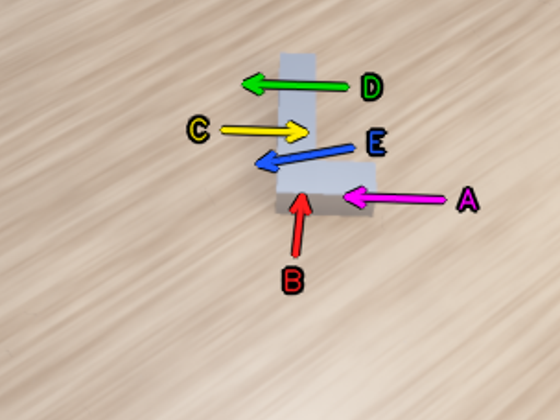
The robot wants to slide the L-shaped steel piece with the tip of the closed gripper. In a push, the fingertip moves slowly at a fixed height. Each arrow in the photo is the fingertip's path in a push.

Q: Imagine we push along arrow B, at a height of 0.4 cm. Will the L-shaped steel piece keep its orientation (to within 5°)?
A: Yes.
